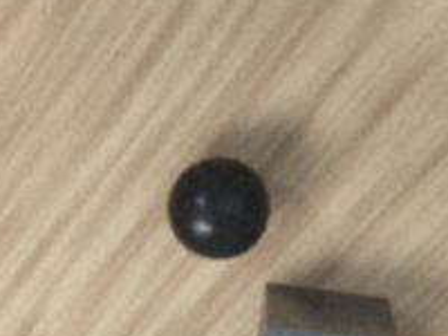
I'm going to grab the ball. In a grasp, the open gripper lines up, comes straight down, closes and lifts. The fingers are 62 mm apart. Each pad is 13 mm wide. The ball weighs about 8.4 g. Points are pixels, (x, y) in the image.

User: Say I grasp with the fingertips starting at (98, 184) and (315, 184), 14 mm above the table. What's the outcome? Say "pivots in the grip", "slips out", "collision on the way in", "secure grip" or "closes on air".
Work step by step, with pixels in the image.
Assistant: Way in: clear.
The fingers overlap it by 16 mm from their tips.
Width at the pads: 30 mm
Once gripped, the pads press on it head-on.
Weight: about 8.4 g
Center of mass: (218, 208), 7 mm horizontally from the middle of where it's gripped
The pads can hold that.
Answer: secure grip
